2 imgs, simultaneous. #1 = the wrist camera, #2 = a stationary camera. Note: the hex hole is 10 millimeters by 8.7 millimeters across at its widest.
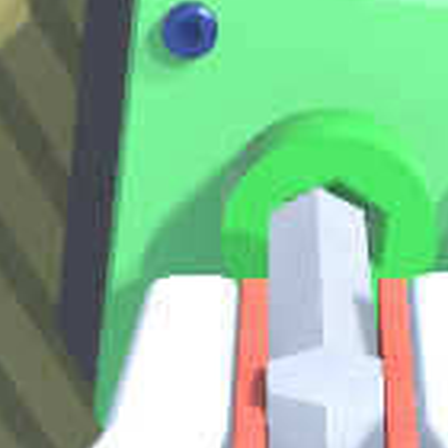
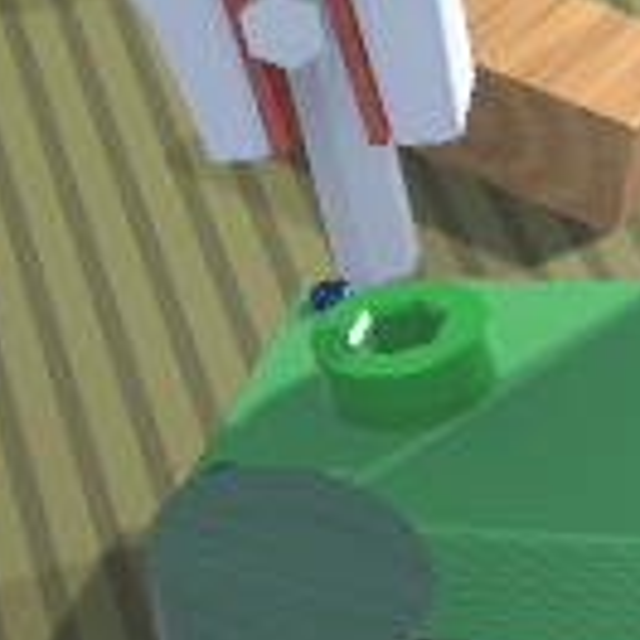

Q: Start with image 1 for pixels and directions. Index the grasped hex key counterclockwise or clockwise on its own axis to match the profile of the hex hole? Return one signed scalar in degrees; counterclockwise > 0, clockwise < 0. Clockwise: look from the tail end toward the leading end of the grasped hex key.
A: -8

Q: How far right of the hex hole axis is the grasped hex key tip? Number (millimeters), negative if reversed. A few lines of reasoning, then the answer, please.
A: Leading end at [317, 234], hex hole at [329, 236]
Gap along the axis ≈ 6.1 mm
Pushed straight in, it lands at [315, 208]
Its miss has a component of 12.6 px left
Scale that way ≈ 10.73 px/mm
Offset = 12.6 / 10.73 = 1.2 mm
Answer: -1.2

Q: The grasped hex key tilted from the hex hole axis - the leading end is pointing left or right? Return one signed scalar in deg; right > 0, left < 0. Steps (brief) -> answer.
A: Leading end at [317, 234]
30 mm back along its center line: [323, 387]
If it were straight, that would be at [323, 387]
The difference has a component of 0.0 px right
At about 12.94 px/mm, that's 0.0 / 12.94 = 0.0 mm
Its tail end leans asin(0.0 / 30) = 0° that way
Answer: 0

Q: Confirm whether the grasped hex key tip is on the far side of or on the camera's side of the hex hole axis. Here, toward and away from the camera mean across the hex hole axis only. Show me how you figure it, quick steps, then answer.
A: Image 1: leading end at [317, 234], hex hole at [329, 236]
Image 2: leading end at [380, 267], hex hole at [398, 326]
Let g be the gap along the axis, d the offset away from image 1's camera, and s the offset to the right in image 1
s ≈ -1.2 mm
In image 1 it looks -0.3 mm out along the axis: 0.39 g + 0.92 d + 0.01 s = -0.3
In image 2 it looks 6.8 mm out along the axis: 0.86 g - 0.49 d - 0.13 s = 6.8
Solving: g = 6.1 mm, d = -2.9 mm
Answer: Camera's side
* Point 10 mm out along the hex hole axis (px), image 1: [332, 281]
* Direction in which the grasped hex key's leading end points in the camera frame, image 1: [-0.03, -0.32, 0.95]
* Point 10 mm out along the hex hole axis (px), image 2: [379, 250]
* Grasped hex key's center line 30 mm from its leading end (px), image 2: [322, 34]
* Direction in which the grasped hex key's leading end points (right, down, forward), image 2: [0.28, 0.90, 0.32]
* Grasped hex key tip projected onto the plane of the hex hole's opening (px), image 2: [392, 313]
